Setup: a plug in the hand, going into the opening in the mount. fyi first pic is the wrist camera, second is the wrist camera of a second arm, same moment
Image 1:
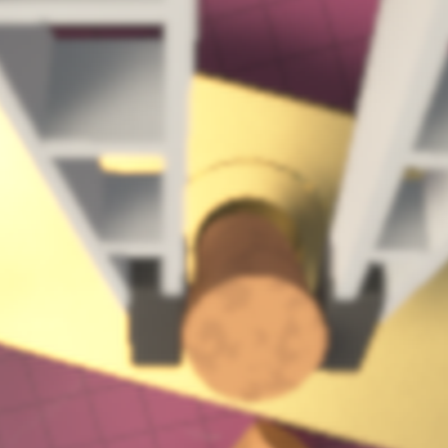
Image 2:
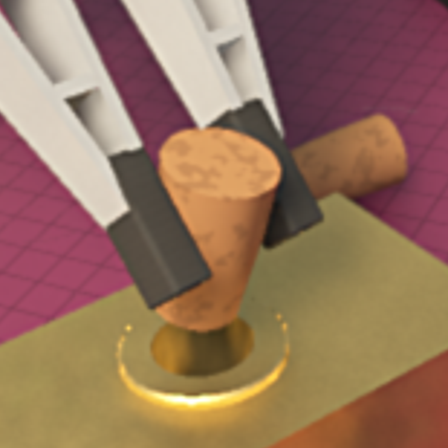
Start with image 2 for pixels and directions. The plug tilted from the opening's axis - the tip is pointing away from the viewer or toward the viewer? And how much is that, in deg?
away, 5°
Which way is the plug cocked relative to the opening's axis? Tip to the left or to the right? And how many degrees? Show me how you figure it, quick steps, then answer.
Tip at (195, 300)
20 mm back along its center line: (215, 188)
If it were straight, that would be at (178, 182)
The difference has a component of 36.0 px to the right
At about 7.49 px/mm, that's 36.0 / 7.49 = 4.8 mm
Its back end leans asin(4.8 / 20) = 14° that way, so its tip points to the left
=> left, 14°
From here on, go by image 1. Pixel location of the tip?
(243, 258)
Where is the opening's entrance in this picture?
(246, 251)
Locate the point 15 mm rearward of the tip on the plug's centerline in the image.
(249, 306)
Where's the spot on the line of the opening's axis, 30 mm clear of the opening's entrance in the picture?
(229, 294)
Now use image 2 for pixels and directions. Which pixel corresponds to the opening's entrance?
(202, 342)
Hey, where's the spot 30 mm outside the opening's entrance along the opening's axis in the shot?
(178, 168)
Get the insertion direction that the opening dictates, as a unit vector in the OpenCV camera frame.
[0.07, 0.77, 0.64]
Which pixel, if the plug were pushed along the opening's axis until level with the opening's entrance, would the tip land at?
(201, 341)
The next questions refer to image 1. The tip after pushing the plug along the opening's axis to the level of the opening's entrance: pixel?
(246, 248)
